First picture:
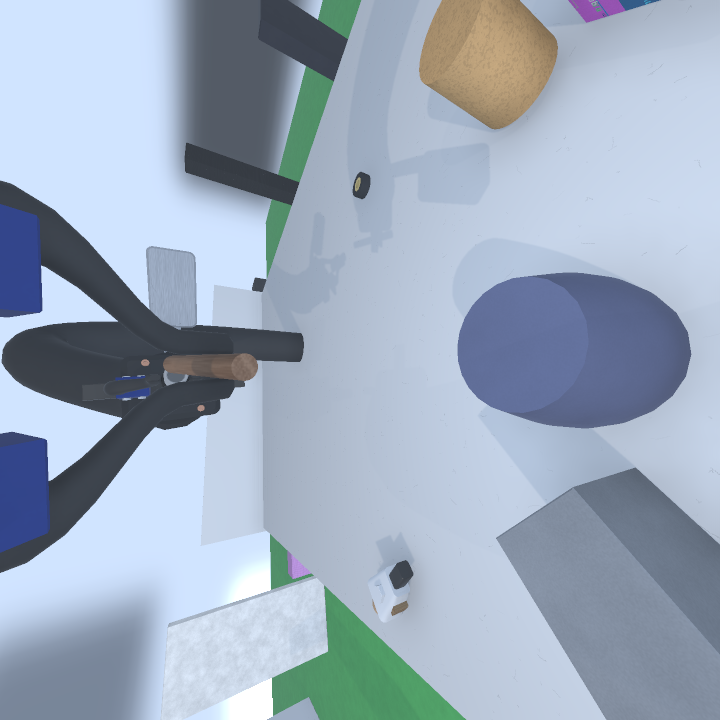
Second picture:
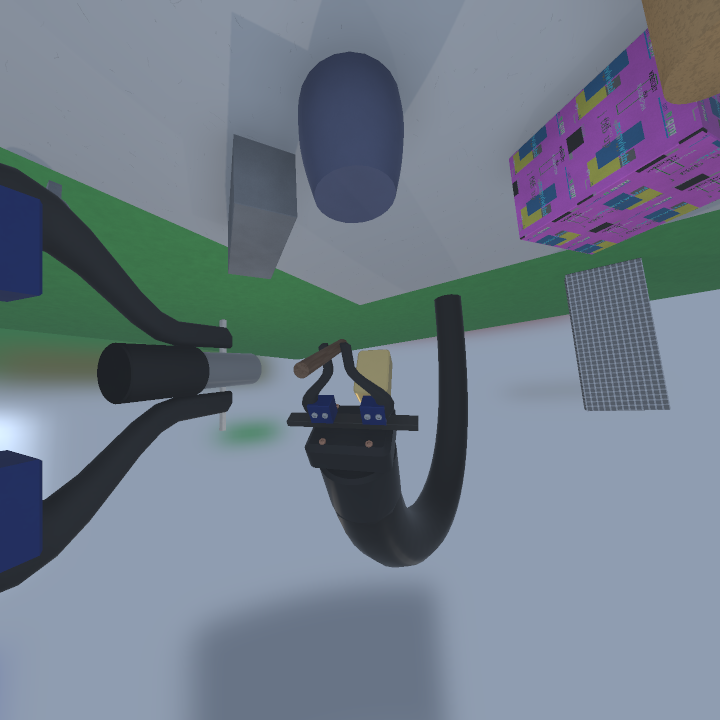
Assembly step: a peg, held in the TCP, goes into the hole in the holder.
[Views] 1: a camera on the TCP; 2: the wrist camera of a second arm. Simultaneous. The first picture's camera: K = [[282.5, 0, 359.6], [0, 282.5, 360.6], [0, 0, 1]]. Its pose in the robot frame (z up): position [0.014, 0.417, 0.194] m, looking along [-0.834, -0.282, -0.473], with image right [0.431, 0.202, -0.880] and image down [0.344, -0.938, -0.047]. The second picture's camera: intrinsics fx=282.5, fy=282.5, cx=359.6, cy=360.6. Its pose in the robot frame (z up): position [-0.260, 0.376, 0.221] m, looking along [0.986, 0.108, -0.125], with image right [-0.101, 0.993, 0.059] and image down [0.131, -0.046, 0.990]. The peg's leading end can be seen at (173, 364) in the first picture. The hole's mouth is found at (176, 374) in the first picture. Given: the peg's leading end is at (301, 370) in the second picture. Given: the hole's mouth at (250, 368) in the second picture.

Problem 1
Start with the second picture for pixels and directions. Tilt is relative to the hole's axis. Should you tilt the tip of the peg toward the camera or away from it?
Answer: away

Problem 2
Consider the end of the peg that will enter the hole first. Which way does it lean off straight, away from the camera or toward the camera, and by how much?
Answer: Toward the camera, 9°

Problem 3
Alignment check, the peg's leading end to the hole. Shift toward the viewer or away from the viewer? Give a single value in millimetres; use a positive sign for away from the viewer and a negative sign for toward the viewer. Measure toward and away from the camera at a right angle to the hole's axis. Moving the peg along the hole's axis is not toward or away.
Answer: 1.1

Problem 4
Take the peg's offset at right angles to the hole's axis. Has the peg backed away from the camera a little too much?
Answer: No

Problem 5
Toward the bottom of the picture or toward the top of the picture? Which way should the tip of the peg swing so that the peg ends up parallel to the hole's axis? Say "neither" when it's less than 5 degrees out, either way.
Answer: up

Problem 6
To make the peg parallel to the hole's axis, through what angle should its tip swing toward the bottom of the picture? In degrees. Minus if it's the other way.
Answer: -14

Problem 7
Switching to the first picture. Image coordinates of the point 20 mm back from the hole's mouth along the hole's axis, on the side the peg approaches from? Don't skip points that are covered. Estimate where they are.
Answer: (177, 369)

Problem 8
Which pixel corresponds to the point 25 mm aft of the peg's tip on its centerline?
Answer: (192, 365)

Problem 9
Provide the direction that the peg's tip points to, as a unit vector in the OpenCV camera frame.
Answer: [-0.74, 0.00, 0.67]

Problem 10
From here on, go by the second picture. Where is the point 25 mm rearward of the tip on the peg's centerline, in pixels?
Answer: (320, 358)

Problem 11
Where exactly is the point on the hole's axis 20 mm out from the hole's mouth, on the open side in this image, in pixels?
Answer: (284, 367)

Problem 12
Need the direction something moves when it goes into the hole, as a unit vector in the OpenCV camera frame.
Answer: [-0.39, 0.00, -0.92]

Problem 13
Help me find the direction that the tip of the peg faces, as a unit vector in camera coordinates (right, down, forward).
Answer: [-0.22, 0.23, -0.95]

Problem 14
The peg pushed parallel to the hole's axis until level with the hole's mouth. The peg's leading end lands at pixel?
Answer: (252, 372)

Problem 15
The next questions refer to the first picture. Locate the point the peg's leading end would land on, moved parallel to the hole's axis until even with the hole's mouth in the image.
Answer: (172, 372)

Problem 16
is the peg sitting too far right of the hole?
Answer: no

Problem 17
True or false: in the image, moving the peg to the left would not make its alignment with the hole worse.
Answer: False

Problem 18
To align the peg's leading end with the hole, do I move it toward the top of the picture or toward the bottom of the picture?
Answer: down
